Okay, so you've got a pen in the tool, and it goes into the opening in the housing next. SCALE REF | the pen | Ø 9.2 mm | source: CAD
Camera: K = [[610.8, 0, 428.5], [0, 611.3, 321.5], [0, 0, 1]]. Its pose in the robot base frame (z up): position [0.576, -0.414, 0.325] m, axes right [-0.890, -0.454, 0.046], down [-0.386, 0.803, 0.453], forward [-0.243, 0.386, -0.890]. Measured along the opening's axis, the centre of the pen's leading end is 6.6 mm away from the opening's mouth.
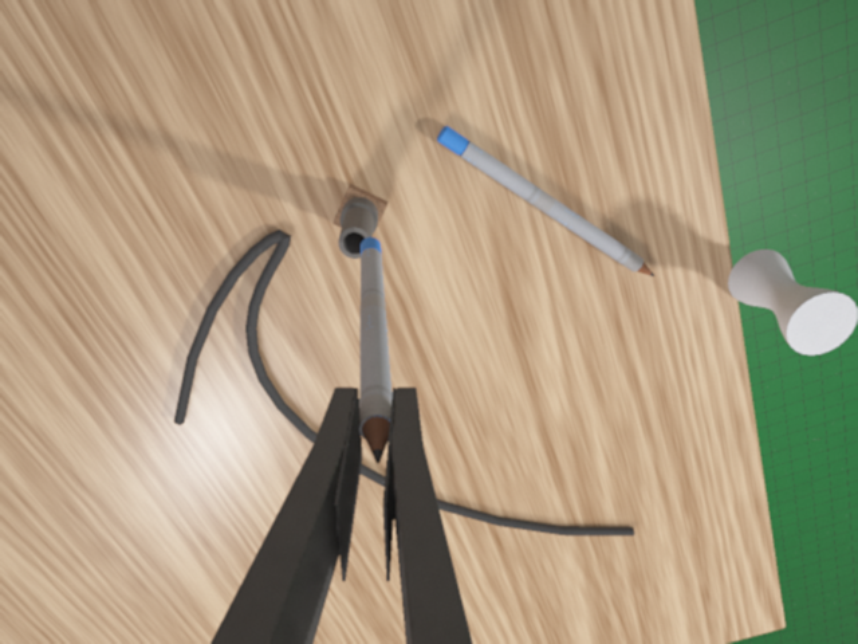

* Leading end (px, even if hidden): x=370, y=245

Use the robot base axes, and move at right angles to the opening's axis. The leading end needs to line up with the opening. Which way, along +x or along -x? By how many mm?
+x, 6.5 mm

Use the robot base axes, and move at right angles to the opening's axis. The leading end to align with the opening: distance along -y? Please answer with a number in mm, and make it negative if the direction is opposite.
-4.4
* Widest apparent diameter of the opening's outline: 24 px
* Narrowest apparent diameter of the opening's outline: 22 px
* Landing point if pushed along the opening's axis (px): x=371, y=241
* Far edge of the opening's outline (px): x=353, y=254

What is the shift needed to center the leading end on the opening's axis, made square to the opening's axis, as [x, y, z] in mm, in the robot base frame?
[6.5, 4.4, 0.0]

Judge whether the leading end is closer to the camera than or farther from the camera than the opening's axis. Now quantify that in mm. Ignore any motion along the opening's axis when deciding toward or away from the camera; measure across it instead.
Closer, 2.5 mm

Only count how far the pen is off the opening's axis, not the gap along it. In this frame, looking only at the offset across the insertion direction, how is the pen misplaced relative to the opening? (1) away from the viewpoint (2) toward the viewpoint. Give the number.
2
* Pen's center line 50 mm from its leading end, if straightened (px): x=365, y=290
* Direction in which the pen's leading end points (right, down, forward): [-0.10, -0.46, 0.88]
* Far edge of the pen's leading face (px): x=369, y=253

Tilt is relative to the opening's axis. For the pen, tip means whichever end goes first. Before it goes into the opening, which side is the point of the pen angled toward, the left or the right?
It's angled toward the left.

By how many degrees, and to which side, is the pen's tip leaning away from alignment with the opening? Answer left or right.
3 degrees, left
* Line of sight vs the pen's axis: 21°

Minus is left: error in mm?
7.4 mm

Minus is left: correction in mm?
-7.4 mm
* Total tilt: 3°
